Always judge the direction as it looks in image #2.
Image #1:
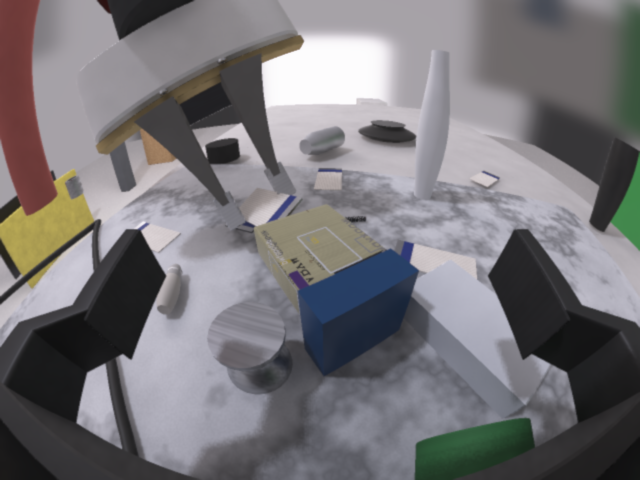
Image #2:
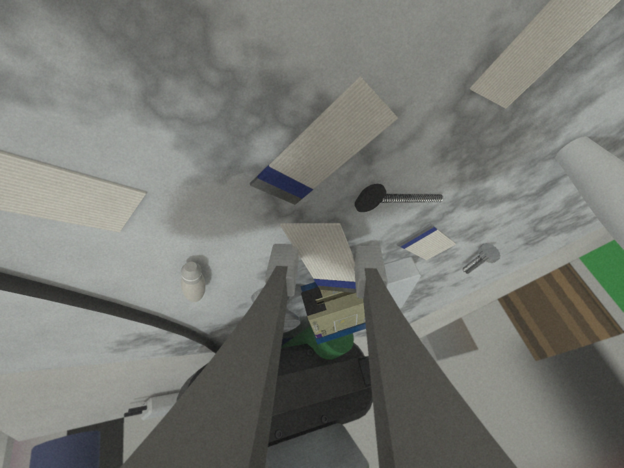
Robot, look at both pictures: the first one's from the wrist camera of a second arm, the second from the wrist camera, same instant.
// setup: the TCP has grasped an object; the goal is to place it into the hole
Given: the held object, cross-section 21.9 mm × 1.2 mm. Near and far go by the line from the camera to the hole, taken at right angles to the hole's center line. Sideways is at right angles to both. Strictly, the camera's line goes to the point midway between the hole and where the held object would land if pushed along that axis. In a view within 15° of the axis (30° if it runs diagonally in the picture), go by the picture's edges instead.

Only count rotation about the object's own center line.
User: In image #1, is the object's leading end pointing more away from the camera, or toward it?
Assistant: toward

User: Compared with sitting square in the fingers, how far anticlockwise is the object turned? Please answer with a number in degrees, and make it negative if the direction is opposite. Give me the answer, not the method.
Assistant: -13
